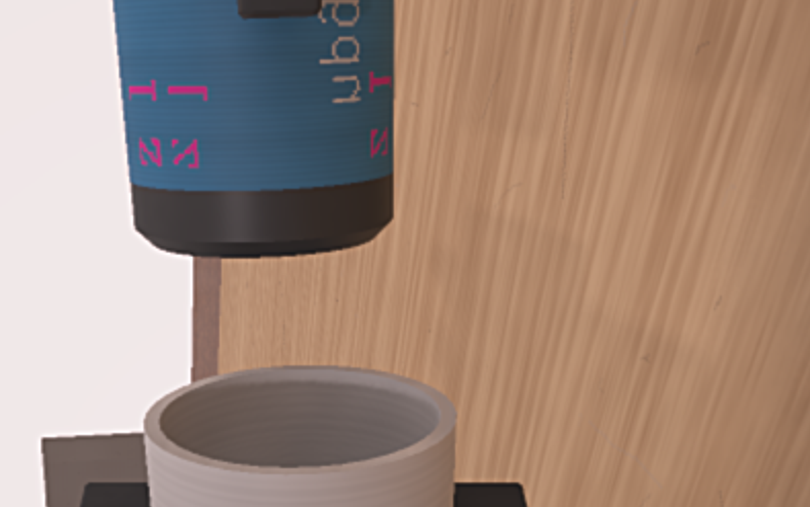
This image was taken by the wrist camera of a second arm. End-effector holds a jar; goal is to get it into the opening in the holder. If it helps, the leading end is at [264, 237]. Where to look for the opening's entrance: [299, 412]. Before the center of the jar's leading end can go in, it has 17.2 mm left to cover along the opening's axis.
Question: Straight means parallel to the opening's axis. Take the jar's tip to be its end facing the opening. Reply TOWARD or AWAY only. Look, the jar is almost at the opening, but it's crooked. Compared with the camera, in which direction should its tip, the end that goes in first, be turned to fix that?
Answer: AWAY
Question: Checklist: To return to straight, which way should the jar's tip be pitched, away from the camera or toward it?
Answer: The tip should be pitched 2° away from the camera.
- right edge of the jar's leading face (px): [375, 233]
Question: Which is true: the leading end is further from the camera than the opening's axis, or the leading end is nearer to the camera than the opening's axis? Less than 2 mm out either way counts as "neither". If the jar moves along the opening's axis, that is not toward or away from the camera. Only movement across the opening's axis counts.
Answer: further
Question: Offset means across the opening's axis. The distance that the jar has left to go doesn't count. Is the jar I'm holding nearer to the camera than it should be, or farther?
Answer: It's farther than it should be.
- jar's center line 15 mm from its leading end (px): [258, 101]
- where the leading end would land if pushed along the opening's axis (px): [270, 377]
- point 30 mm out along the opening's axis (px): [292, 136]
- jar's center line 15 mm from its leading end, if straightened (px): [259, 101]
